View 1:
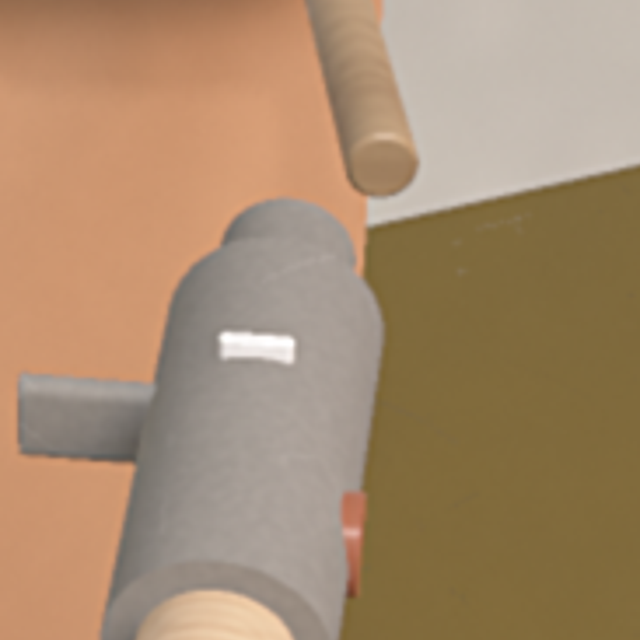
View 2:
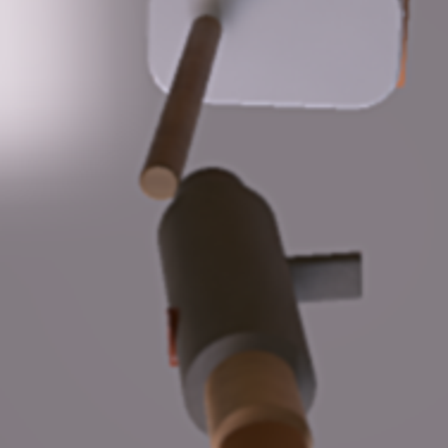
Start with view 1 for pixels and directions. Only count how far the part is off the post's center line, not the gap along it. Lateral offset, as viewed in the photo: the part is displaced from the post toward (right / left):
Left

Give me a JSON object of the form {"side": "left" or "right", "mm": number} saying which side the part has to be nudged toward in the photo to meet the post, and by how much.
{"side": "right", "mm": 8.0}

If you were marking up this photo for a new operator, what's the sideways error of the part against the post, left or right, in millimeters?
Left, 8.0 mm

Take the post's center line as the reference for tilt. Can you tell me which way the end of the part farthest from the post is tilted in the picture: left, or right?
Left

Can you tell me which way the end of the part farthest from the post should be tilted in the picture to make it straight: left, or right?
Right
